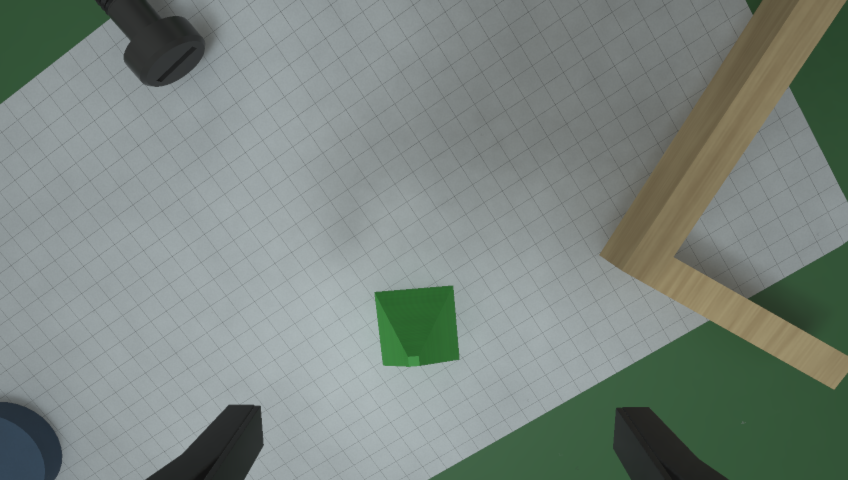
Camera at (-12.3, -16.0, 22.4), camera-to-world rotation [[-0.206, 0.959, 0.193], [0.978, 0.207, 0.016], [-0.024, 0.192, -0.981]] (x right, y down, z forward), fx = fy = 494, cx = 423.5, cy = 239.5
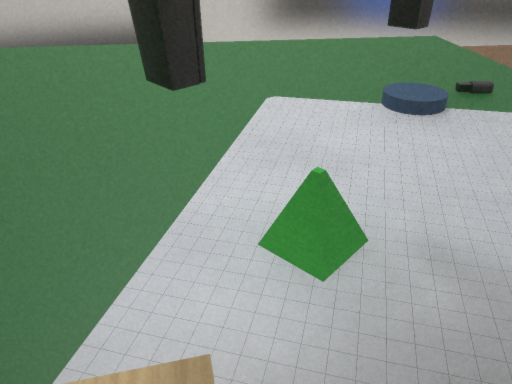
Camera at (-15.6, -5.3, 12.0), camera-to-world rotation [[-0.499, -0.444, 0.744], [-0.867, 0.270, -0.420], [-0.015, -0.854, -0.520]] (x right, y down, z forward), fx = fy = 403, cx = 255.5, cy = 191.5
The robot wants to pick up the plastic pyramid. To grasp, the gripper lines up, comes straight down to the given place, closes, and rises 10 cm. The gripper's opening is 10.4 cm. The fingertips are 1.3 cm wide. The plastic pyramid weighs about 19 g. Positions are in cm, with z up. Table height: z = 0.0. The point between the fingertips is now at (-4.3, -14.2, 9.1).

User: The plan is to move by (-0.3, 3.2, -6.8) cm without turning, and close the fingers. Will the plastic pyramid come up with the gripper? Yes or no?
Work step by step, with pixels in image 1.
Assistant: Open fingertips: (391, 346) and (632, 346)
Their height above the table: 2.3 cm
Way in: clear.
The fingers overlap it by 1.6 cm from their tips.
Width at the pads: 1.7 cm
Once gripped, the pads press on it about 25° from head-on.
Weight: about 19 g
Center of mass: (416, 334), 0.1 cm horizontally from the middle of where it's gripped
The pads can hold that.
Answer: Yes
